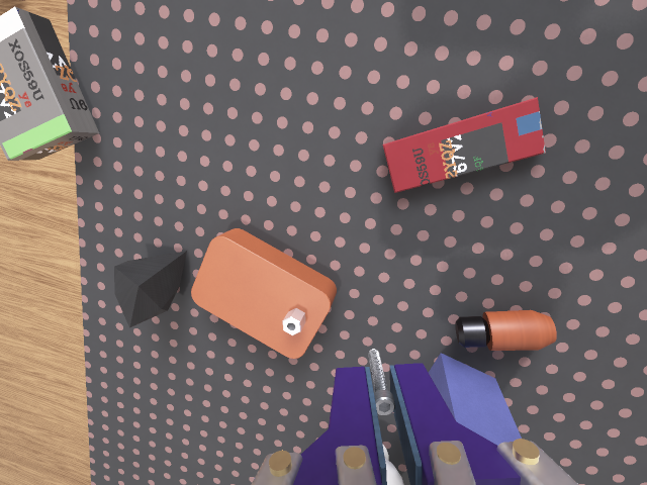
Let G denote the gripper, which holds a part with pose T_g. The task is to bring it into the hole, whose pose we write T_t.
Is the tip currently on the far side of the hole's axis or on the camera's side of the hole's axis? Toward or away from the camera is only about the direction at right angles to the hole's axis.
Camera's side
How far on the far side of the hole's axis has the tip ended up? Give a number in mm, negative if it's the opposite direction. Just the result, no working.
-26
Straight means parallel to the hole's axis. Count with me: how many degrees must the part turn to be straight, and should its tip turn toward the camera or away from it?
4 degrees, toward the camera.
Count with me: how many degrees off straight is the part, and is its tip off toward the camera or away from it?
4 degrees, away from the camera.
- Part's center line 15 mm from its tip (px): [379, 382]
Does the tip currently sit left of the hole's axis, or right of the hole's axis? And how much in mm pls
35 mm right
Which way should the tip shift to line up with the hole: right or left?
Left
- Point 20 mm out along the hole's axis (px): [277, 350]
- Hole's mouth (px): [291, 326]
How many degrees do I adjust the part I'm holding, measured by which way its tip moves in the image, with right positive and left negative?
10°
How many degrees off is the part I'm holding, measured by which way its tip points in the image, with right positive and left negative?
-10°
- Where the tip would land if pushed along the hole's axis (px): [378, 308]
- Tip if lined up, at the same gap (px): [264, 372]
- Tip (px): [373, 353]
